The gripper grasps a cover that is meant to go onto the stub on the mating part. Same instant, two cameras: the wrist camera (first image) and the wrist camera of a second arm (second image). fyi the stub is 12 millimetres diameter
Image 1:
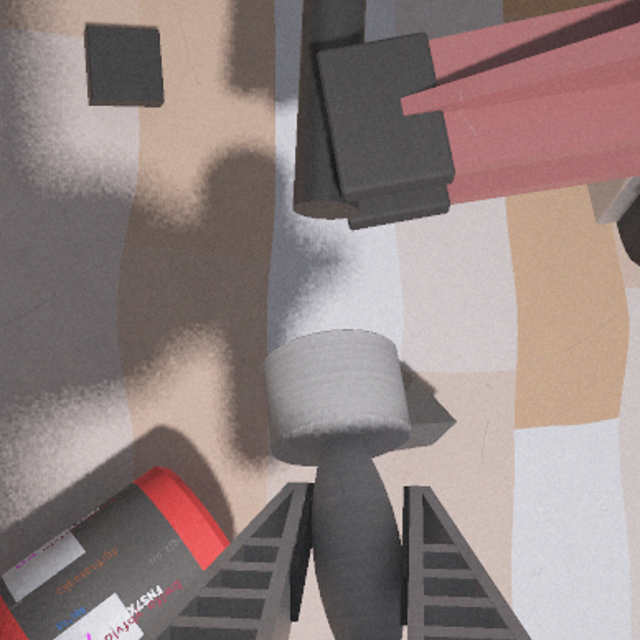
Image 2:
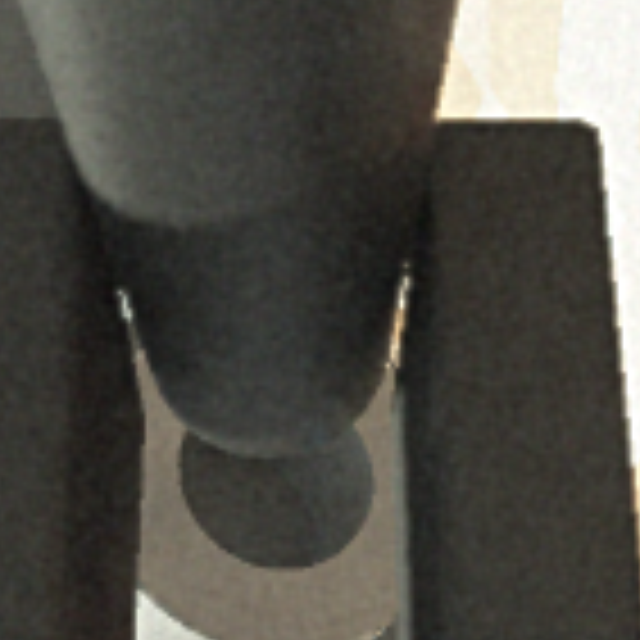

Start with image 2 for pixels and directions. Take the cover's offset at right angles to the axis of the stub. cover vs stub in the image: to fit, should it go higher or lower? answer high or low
high
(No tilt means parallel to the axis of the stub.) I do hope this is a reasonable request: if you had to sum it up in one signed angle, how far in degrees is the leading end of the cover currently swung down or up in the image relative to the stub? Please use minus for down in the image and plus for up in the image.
+11.0°
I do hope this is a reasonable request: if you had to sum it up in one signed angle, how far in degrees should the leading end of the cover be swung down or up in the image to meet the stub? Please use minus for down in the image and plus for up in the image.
-11.0°
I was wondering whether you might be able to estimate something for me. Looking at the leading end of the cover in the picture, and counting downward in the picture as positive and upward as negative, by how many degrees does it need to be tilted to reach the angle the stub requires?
+11.0°
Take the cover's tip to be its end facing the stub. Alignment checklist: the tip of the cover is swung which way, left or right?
right
